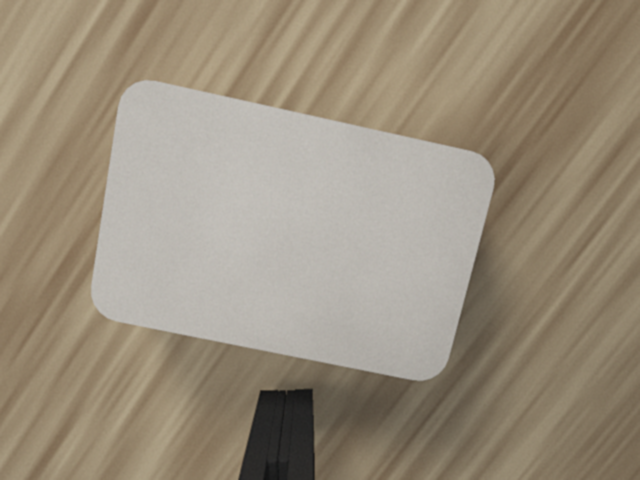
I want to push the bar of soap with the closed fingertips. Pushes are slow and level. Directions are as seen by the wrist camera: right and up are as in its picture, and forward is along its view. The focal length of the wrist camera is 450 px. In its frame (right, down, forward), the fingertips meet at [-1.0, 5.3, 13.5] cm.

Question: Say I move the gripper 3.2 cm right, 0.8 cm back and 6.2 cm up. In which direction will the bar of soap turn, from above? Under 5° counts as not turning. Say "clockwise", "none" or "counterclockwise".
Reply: counterclockwise

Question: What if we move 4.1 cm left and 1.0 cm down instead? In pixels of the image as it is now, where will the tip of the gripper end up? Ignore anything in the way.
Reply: [151, 450]
